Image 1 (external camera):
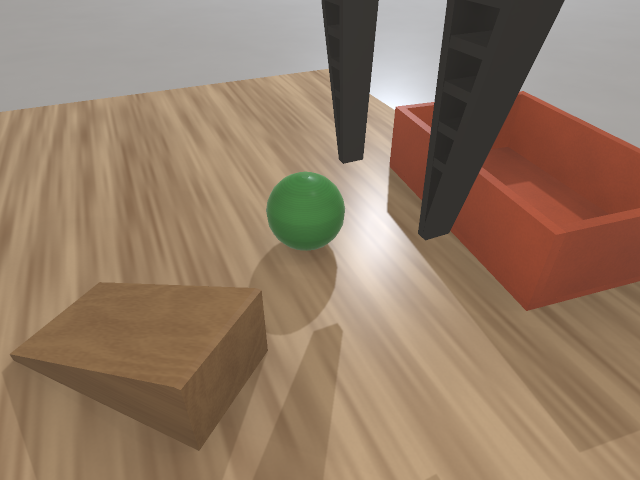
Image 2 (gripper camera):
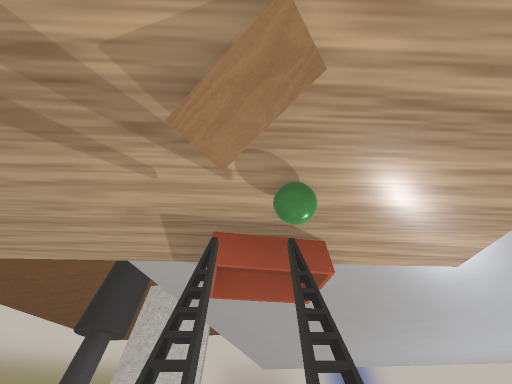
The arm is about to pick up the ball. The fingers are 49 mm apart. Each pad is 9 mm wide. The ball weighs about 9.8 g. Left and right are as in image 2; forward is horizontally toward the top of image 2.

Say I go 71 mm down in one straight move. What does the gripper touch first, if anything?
The ball
